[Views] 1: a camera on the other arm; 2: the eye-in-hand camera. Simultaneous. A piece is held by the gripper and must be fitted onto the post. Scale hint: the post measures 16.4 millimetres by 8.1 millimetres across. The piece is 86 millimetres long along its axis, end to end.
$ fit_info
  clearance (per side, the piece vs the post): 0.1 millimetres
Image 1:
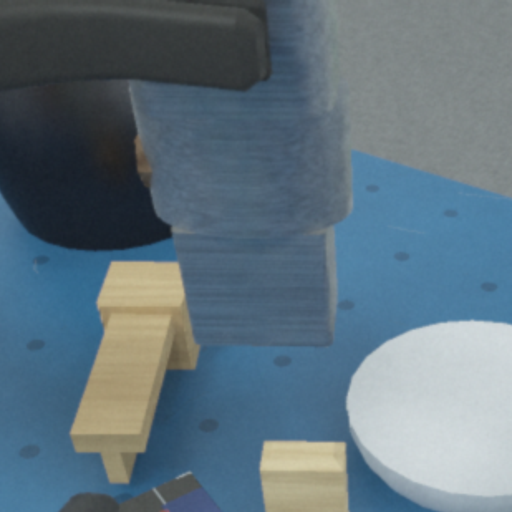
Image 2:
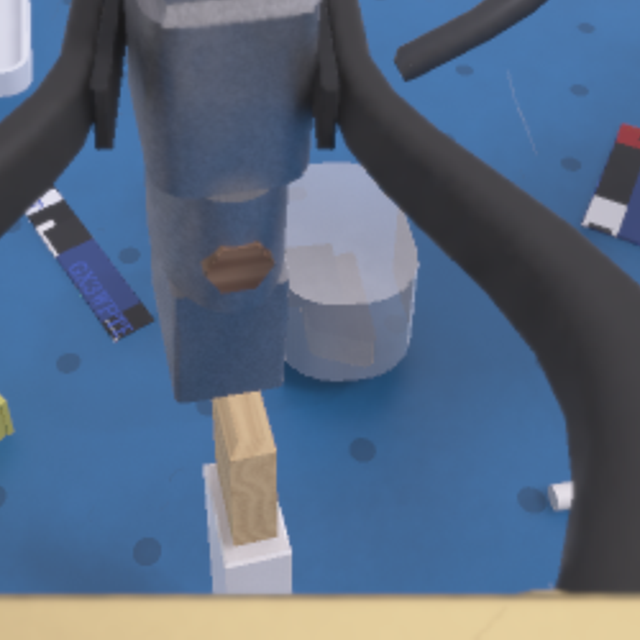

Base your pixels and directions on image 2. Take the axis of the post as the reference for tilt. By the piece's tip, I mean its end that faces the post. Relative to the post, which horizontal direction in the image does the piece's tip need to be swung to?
Right

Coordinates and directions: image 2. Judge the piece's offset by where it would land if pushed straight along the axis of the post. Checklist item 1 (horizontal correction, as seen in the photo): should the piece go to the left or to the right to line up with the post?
Right

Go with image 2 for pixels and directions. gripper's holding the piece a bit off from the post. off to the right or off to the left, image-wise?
to the left

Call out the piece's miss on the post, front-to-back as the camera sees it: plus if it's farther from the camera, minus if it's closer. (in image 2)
-5.5 mm
